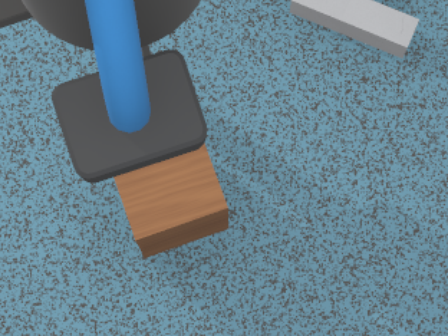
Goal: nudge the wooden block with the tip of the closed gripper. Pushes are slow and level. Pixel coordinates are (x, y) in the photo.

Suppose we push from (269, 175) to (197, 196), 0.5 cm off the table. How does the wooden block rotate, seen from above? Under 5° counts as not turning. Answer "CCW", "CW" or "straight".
straight
